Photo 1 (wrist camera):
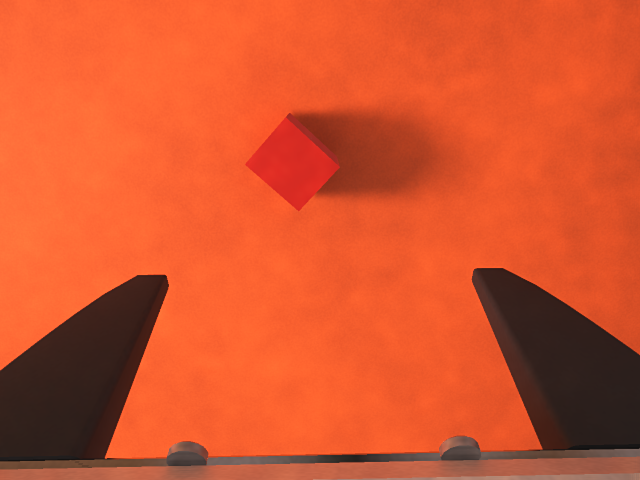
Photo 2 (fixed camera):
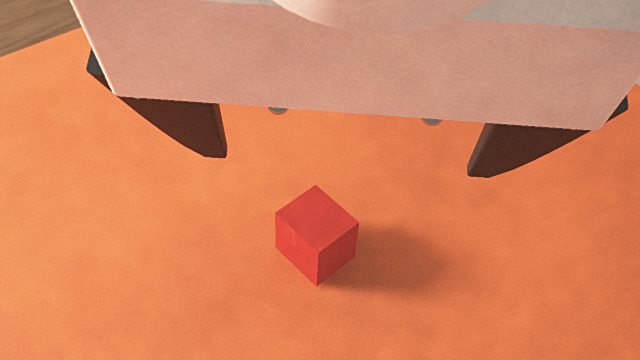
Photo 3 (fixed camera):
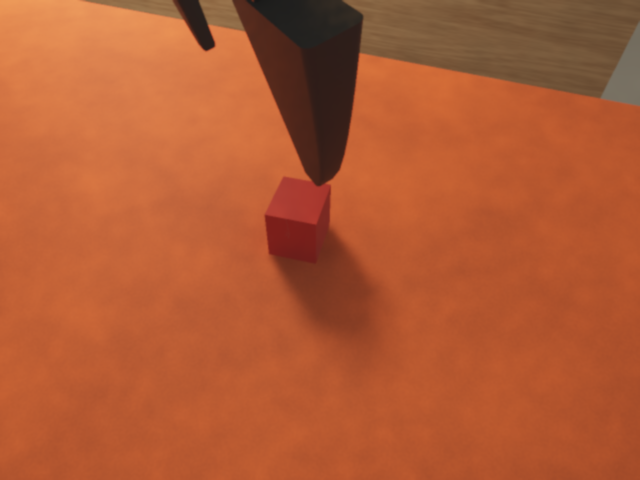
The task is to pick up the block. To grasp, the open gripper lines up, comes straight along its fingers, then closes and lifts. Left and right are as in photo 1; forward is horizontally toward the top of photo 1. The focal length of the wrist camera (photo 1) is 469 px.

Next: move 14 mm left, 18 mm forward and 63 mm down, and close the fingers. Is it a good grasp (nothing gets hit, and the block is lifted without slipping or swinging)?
Yes
